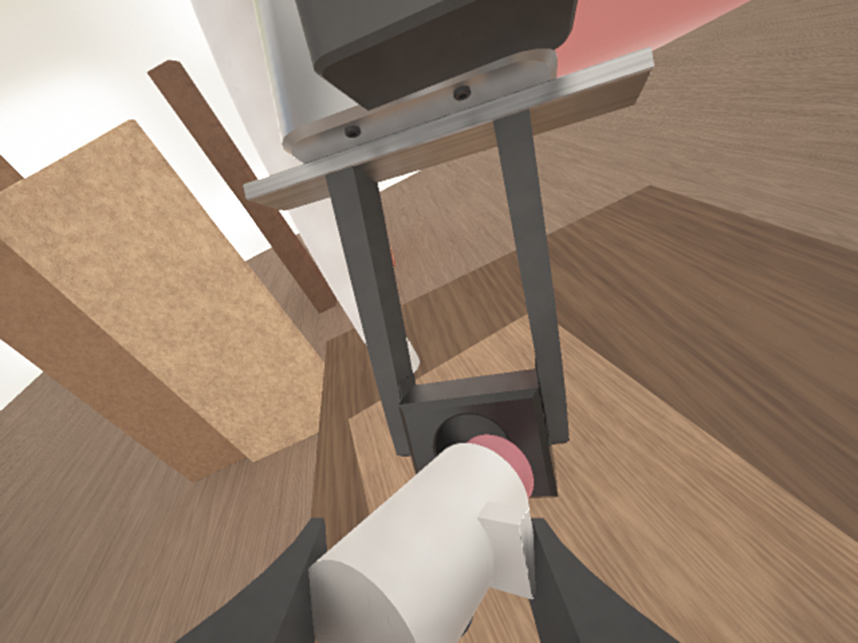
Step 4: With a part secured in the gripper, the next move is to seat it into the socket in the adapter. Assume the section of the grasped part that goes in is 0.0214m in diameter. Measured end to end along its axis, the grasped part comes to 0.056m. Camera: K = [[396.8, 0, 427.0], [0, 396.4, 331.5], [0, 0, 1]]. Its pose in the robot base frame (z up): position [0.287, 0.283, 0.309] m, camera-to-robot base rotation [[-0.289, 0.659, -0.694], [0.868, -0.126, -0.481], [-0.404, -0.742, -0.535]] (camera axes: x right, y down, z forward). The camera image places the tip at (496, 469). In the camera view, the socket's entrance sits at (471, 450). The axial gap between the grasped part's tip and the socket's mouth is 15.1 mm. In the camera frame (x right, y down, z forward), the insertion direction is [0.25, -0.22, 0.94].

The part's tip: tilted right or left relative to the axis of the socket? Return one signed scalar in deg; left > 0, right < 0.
-18
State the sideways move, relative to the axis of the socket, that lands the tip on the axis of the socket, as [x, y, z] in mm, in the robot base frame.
[2.5, -9.4, -0.5]
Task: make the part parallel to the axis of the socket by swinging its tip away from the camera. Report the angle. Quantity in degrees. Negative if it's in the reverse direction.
4
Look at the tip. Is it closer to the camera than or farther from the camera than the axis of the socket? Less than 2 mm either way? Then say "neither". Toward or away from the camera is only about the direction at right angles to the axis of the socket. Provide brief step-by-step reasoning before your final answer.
Tip at (496, 469), socket at (471, 450)
Gap along the axis ≈ 15.1 mm
Pushed straight in, it lands at (500, 443)
Its miss has a component of 14.8 px closer to the camera
Scale that way ≈ 2.84 px/mm
Offset = 14.8 / 2.84 = 5.2 mm
Answer: Closer
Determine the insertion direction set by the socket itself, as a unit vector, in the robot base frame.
[-0.87, -0.21, -0.44]
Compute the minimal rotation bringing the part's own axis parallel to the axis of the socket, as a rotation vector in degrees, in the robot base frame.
[-9, 4, 16]
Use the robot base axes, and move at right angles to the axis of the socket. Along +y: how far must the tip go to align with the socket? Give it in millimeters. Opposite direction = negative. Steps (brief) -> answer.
Move right ≈ -8.3 mm, along [0.01, 0.90, -0.44]
Move farther from the camera ≈ 5.2 mm, along [0.49, -0.38, -0.78]
y: -8.3 × 0.9 + 5.2 × -0.38 = -9.4 mm
Answer: -9.4
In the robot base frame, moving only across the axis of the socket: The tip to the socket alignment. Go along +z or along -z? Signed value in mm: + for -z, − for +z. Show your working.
Move right ≈ -8.3 mm, along [0.01, 0.90, -0.44]
Move farther from the camera ≈ 5.2 mm, along [0.49, -0.38, -0.78]
z: -8.3 × -0.44 + 5.2 × -0.78 = -0.4 mm
Answer: 0.4
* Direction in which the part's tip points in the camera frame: [0.54, -0.20, 0.81]
